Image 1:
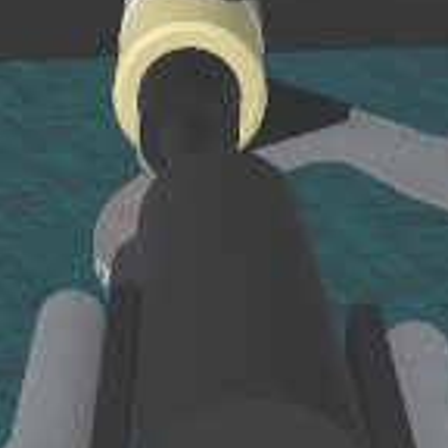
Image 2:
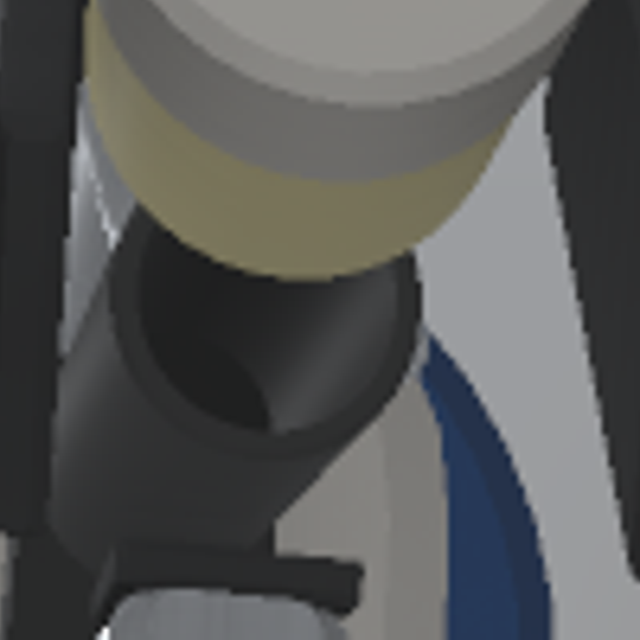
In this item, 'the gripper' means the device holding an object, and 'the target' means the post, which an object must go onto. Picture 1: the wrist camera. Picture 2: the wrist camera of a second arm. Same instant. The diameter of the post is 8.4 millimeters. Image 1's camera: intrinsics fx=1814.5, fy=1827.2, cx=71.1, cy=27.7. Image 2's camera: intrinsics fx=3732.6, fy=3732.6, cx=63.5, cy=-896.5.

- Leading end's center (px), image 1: [220, 227]
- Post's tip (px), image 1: [187, 166]
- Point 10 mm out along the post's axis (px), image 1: [186, 216]
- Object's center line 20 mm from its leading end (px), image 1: [234, 335]
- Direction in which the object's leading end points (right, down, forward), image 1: [0.04, -0.19, 0.98]
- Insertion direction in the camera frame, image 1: [0.07, -0.25, 0.96]
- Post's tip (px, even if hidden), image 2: [266, 173]
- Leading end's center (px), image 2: [267, 294]
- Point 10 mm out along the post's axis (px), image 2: [251, 226]
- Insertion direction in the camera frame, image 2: [0.00, -0.45, -0.89]
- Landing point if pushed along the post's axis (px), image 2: [282, 247]
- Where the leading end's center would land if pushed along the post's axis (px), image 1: [219, 178]
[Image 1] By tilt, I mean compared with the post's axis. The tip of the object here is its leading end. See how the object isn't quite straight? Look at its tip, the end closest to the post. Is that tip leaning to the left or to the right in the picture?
Left
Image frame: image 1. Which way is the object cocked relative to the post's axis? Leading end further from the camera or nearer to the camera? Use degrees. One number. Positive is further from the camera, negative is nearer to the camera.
3.6
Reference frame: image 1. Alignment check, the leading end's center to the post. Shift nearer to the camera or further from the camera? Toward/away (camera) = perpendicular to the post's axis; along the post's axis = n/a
Nearer
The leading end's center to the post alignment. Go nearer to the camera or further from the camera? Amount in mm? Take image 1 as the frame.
1 mm nearer
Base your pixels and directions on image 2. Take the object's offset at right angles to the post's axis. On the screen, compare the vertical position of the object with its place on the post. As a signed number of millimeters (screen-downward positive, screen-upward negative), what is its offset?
+2 mm
